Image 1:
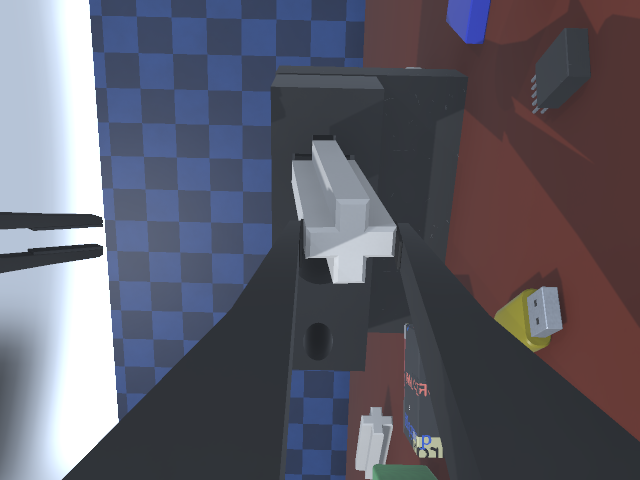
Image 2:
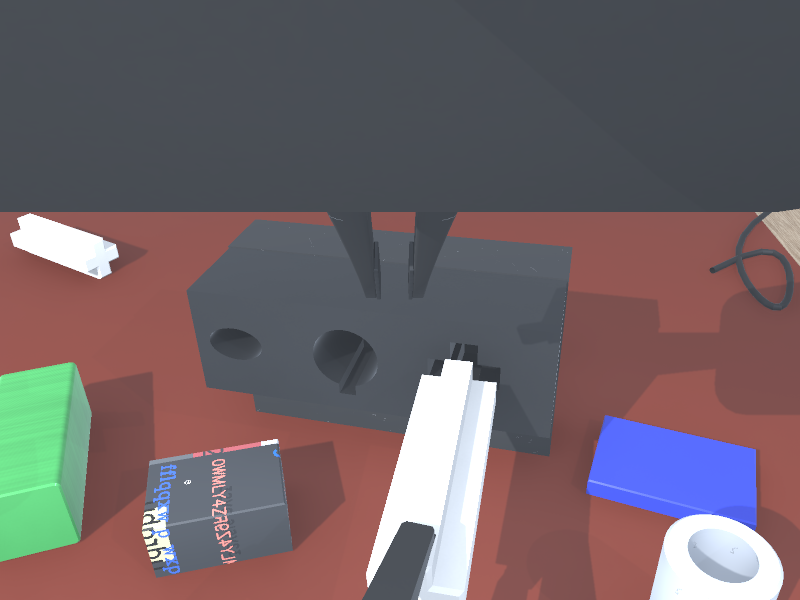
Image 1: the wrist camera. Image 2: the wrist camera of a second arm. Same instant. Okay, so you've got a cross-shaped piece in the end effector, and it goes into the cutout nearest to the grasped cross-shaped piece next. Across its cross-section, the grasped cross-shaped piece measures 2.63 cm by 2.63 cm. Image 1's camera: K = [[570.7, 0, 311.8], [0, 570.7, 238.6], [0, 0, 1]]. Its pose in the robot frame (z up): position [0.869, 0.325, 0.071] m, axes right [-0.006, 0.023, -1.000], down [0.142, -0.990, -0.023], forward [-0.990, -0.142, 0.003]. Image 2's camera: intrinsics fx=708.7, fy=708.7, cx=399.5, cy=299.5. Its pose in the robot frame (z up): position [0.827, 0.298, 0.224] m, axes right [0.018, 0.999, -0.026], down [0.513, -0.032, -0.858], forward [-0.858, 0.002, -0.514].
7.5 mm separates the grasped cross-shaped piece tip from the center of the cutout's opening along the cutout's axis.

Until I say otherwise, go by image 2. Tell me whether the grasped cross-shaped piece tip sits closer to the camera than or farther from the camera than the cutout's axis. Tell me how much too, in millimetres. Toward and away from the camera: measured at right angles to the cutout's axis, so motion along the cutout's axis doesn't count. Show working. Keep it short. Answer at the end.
Image 2: leading end at (459, 386), cutout at (463, 374)
Image 1: leading end at (322, 170), cutout at (323, 165)
Let g be the gap along the axis, d the offset away from image 2's camera, and s the offset to the right in image 2
s ≈ -0.1 mm
In image 2 it looks 4.5 mm out along the axis: 0.61 g + 0.79 d = 4.5
In image 1 it looks -0.1 mm across the axis (right is positive): 0.97 d + 0.25 s = -0.1
Solving: g = 7.5 mm, d = -0.1 mm
Answer: 0.1 mm closer
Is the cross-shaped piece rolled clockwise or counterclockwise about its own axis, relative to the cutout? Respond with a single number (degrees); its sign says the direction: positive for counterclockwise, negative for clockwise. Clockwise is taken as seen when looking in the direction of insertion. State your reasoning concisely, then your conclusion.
Across its leading end, its midline runs from (426, 382) to (493, 390)
Matched to the cutout, that would run from (426, 382) to (493, 390)
So it's rolled about 0°
Answer: 0
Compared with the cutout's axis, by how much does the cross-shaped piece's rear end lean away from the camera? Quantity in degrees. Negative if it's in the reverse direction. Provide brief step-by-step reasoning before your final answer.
If it were straight, the cross-shaped piece would be seen about 39° from end-on
It's seen about 44° from end-on
Its rear end leans 44 - 39 = 5° farther from the camera, so its leading end points closer to the camera
Answer: 5
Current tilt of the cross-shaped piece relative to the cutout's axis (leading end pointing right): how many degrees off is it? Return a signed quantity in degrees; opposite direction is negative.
-3
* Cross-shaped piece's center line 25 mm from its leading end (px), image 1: (329, 187)
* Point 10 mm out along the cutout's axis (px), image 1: (323, 172)
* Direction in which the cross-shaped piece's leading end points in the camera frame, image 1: [-0.08, -0.37, 0.93]
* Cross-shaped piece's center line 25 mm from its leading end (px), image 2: (448, 438)
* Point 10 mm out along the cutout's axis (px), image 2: (458, 390)
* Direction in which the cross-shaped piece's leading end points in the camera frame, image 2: [0.21, -0.59, 0.78]
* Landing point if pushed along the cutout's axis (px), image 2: (463, 373)
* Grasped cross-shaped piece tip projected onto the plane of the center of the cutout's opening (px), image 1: (322, 165)
